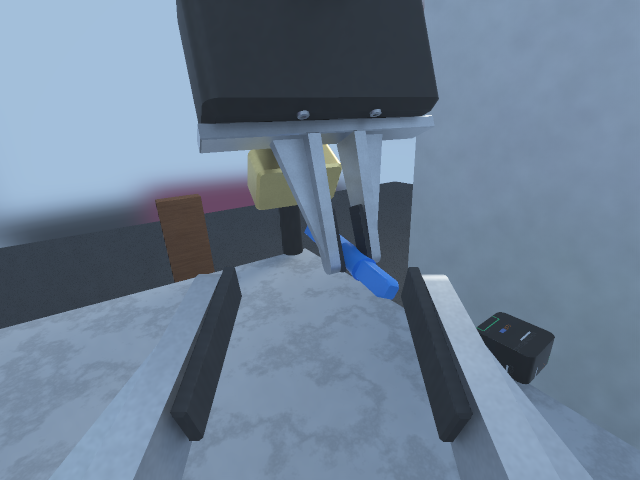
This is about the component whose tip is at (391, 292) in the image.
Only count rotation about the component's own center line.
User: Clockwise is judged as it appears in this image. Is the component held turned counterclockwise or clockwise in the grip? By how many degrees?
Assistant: clockwise, 27°

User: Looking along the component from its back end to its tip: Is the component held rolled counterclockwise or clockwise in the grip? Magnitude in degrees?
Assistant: counterclockwise, 27°

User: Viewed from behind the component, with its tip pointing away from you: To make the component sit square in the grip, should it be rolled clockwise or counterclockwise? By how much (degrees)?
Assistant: clockwise, 27°

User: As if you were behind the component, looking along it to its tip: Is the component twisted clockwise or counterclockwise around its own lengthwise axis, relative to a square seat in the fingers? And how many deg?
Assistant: counterclockwise, 27°
